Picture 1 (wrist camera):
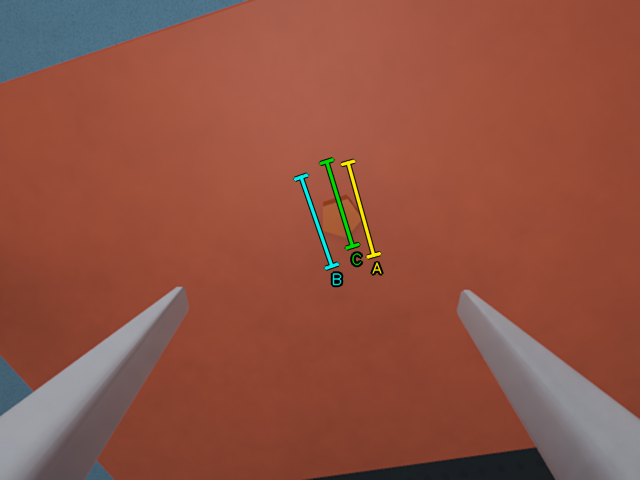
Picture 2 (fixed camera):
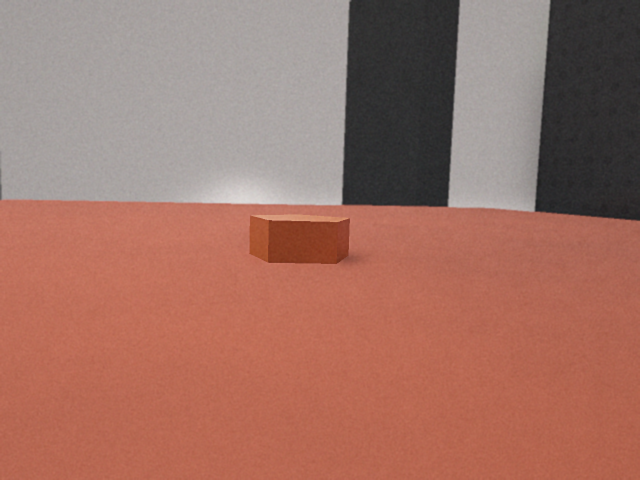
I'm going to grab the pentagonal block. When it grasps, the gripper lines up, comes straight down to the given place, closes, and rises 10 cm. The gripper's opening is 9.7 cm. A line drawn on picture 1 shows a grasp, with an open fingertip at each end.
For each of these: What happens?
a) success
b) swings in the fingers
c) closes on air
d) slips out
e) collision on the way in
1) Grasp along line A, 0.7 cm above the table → d
